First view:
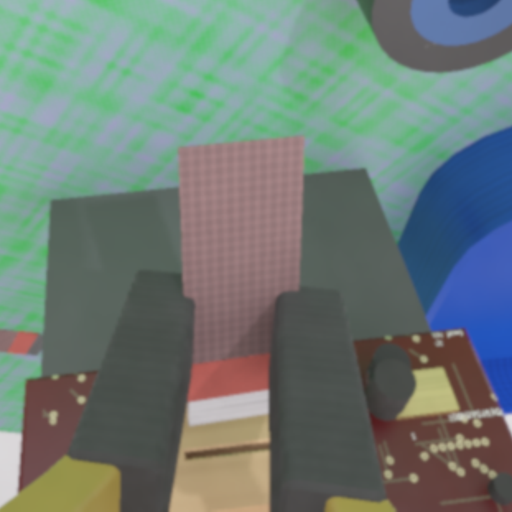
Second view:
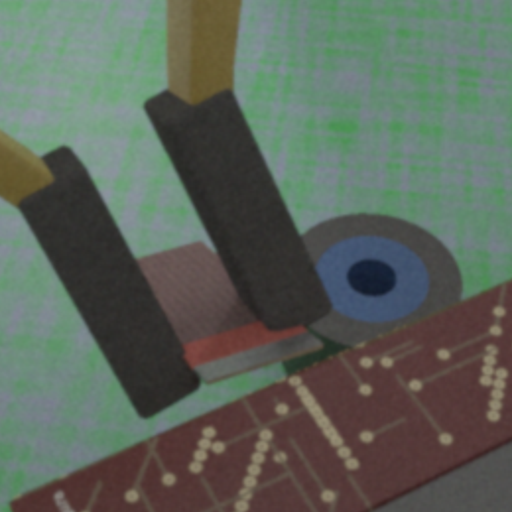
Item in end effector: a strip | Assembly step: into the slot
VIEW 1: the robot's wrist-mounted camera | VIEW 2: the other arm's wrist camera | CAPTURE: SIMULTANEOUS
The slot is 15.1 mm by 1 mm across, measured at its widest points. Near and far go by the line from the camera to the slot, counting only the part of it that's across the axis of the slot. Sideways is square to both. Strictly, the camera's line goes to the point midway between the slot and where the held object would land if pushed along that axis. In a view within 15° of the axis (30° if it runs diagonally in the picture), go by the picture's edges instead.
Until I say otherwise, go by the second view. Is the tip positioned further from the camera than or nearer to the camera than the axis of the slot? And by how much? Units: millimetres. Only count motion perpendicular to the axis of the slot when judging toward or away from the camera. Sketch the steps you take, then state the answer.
The second view: tip at [265, 364], slot at [297, 411]
The first view: tip at [242, 416], slot at [237, 448]
Let g be the gap along the axis, d the offset away from the second view's camera, and s the offset to the right in the second view
s ≈ 0.0 mm
In the second view it looks 6.3 mm out along the axis: 0.88 g - 0.47 d = 6.3
In the first view it looks 4.0 mm out along the axis: 0.28 g + 0.96 d - 0.07 s = 4.0
Solving: g = 8.1 mm, d = 1.8 mm
=> 1.8 mm further
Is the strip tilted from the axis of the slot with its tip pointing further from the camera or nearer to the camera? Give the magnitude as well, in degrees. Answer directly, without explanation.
25° nearer
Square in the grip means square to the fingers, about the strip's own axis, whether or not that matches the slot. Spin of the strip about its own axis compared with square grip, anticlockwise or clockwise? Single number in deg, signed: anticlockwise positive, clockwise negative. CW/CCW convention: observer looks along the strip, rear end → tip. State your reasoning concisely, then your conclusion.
Across its tip, its midline runs from [207, 383] to [322, 346]
Square in the fingers, that would run from [212, 398] to [318, 331]
So it's rolled about 17° anticlockwise
=> +17
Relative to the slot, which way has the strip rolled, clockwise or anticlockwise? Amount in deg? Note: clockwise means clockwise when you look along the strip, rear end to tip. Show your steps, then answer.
Across its tip, its midline runs from [207, 383] to [322, 346]
Matched to the slot, that would run from [208, 387] to [321, 342]
So it's rolled about 4° anticlockwise
=> 4° anticlockwise
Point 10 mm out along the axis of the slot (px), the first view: [240, 424]
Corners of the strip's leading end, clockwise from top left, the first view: [189, 422], [292, 406], [294, 409], [189, 425]
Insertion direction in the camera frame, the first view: [0.03, 0.70, 0.72]
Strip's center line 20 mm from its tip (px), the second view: [203, 302]
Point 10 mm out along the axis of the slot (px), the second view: [253, 345]
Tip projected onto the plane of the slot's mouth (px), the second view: [301, 417]
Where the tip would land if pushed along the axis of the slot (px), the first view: [240, 435]
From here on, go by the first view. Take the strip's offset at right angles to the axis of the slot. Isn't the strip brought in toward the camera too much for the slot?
No
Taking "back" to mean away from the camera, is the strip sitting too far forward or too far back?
too far back
